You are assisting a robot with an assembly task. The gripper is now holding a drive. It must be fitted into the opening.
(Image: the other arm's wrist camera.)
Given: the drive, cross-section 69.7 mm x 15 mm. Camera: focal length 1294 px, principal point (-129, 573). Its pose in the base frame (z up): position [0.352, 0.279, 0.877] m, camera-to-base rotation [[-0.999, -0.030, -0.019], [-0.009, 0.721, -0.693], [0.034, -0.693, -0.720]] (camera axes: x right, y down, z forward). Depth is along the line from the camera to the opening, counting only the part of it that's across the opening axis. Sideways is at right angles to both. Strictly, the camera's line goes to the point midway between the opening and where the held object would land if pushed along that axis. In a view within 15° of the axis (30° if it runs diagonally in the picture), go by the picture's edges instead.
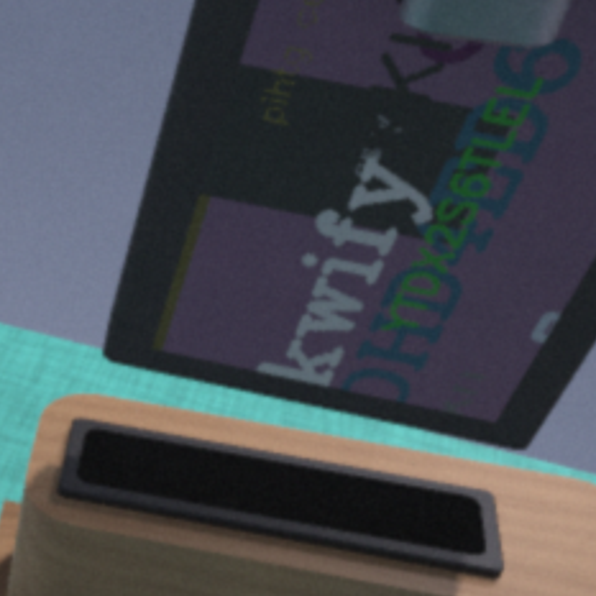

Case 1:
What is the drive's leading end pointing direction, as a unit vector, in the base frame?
[0.04, -0.07, -1.00]
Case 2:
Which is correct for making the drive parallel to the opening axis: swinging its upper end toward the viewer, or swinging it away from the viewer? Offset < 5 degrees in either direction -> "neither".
neither
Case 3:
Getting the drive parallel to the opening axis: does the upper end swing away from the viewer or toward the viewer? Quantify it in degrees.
3 degrees away
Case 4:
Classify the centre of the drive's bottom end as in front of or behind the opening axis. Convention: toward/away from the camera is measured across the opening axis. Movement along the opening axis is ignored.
behind
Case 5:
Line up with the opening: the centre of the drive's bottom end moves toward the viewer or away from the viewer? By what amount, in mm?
3.1 mm toward
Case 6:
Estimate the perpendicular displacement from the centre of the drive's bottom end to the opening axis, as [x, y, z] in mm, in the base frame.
[0.6, 3.2, 0.0]
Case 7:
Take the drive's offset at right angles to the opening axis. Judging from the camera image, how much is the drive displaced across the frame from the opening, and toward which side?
0.7 mm toward the left
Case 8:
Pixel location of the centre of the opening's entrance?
(277, 489)
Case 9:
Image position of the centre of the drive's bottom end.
(312, 378)
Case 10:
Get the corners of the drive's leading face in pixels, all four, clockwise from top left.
(111, 307), (521, 394), (529, 455), (100, 361)
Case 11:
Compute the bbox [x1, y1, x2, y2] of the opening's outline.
[74, 426, 487, 558]
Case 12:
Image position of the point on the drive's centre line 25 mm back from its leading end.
(367, 254)
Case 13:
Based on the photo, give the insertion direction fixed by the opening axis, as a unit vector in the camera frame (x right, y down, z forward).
[-0.03, 0.69, 0.72]
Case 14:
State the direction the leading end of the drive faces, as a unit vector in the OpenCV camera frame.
[-0.07, 0.64, 0.77]
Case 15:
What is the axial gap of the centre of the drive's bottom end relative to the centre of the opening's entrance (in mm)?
22.2
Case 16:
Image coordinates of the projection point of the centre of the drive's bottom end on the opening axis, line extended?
(312, 389)
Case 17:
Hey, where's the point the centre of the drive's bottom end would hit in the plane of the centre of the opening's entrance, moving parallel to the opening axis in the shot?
(277, 477)
